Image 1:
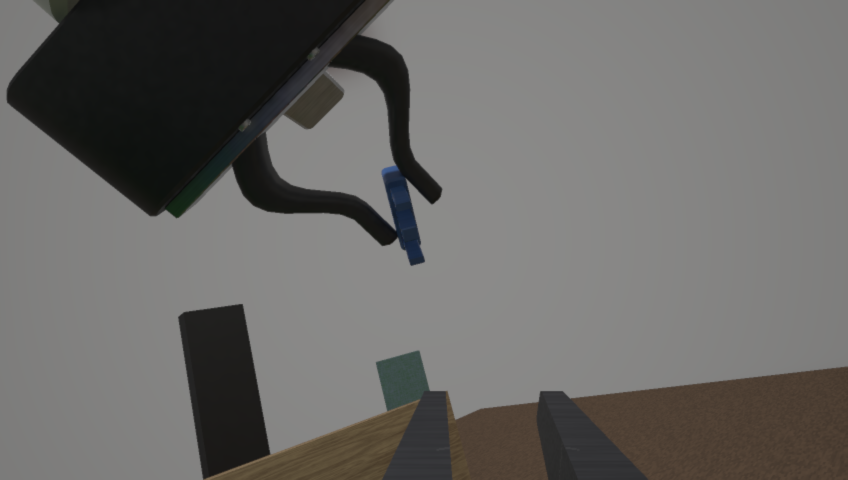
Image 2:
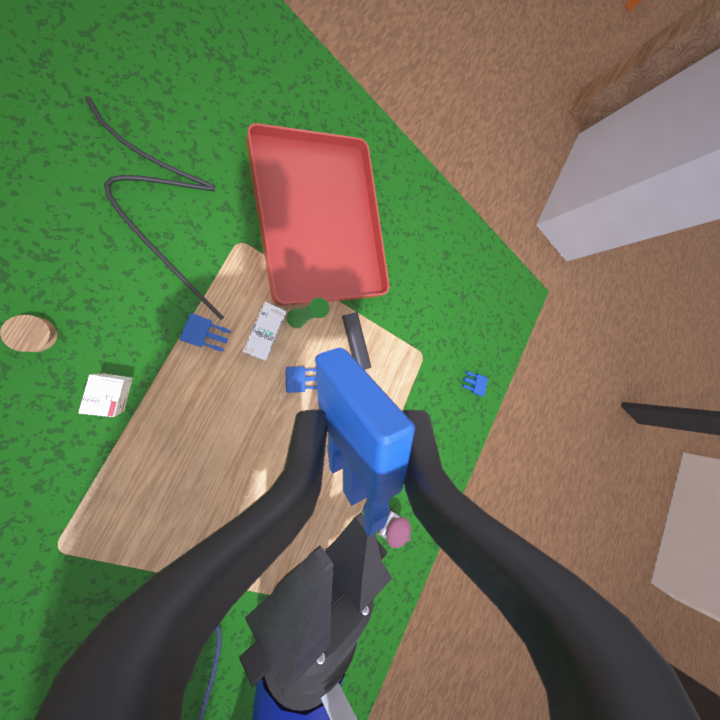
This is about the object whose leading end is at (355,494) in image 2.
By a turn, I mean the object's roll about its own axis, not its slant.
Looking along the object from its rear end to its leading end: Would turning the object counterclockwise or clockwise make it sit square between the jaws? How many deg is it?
clockwise, 30°
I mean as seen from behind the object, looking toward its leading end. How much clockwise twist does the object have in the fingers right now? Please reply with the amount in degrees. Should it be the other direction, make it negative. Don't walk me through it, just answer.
-30
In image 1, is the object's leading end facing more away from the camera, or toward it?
toward
